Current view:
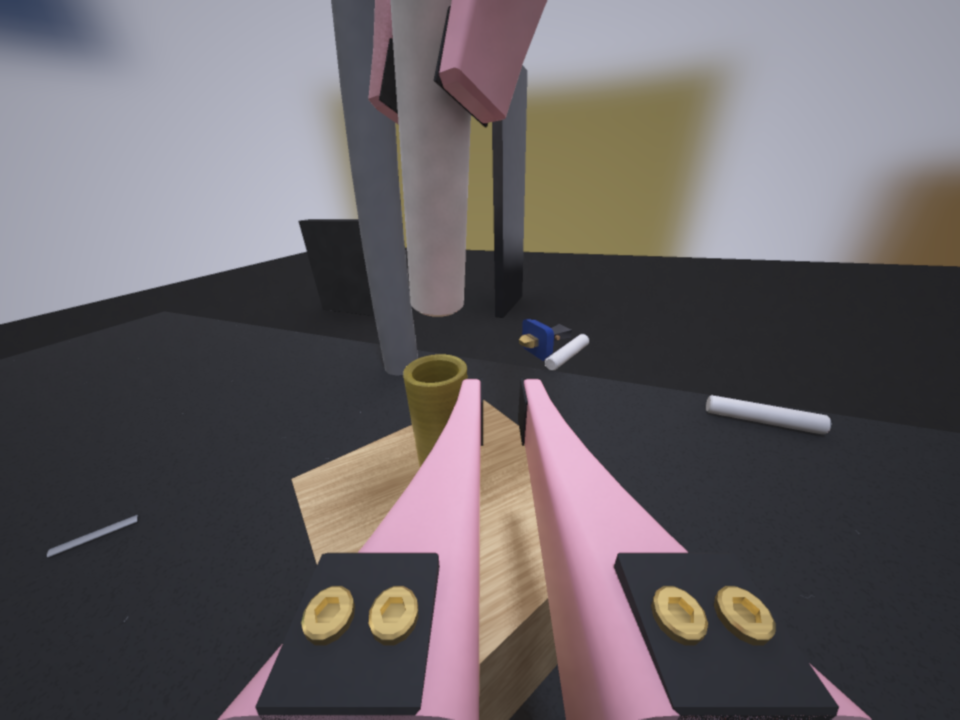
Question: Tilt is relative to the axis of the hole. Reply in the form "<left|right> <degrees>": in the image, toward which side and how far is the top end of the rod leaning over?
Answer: right 5
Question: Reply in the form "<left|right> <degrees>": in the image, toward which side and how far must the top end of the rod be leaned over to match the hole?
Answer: left 5
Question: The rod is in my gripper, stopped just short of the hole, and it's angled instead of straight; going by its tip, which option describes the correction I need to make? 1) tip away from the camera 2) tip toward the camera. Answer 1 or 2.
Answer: 2
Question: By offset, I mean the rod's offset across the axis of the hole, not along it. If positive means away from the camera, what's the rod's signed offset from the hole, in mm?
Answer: -4.6 mm
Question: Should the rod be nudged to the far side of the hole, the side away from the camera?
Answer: Yes
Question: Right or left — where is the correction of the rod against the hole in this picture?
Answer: Left
